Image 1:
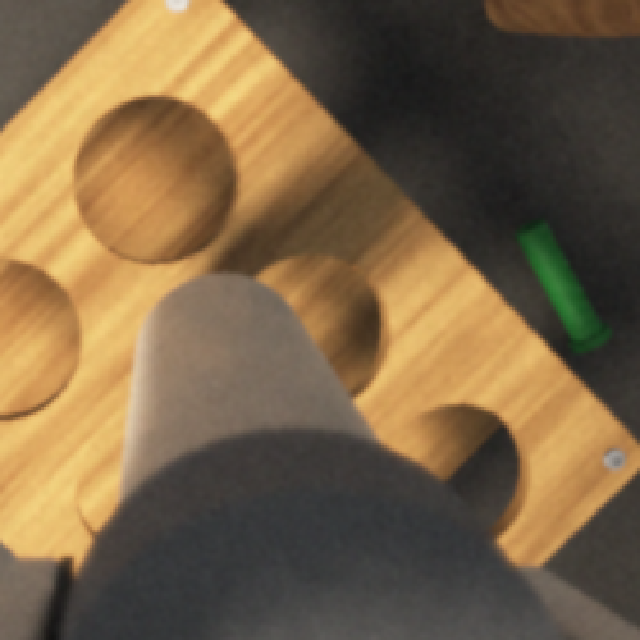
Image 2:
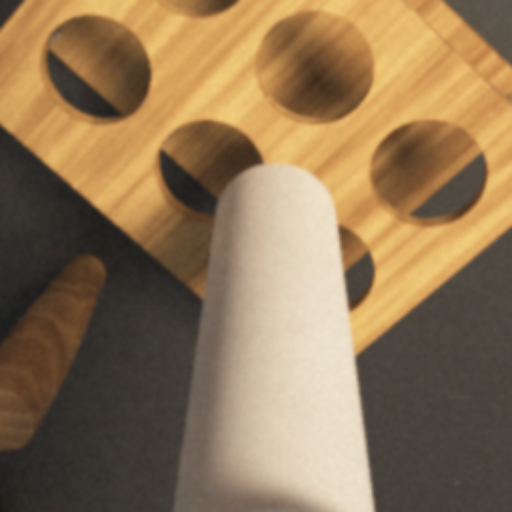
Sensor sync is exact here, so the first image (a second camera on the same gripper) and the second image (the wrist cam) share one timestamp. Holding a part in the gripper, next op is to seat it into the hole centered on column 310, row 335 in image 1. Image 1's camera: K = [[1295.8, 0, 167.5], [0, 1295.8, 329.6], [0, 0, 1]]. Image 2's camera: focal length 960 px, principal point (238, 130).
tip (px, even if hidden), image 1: (221, 358)
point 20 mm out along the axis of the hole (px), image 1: (336, 357)
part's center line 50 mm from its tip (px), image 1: (240, 437)
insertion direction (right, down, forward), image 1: [-0.10, -0.17, 0.98]
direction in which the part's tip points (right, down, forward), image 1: [0.00, -0.16, 0.99]
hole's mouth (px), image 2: (209, 172)
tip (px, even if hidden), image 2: (275, 216)
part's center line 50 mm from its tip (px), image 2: (274, 336)
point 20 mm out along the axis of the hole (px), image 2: (195, 205)
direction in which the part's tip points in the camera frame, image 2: [0.04, -0.34, 0.94]
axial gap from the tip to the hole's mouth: 23.7 mm
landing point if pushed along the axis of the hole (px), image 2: (285, 176)
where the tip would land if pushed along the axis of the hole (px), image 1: (202, 332)
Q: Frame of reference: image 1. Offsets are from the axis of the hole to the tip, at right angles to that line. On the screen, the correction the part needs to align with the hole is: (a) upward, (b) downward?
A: (b) downward
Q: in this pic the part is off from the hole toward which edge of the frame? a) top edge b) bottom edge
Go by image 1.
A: a
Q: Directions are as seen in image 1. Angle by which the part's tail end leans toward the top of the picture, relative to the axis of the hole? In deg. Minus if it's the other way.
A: 0
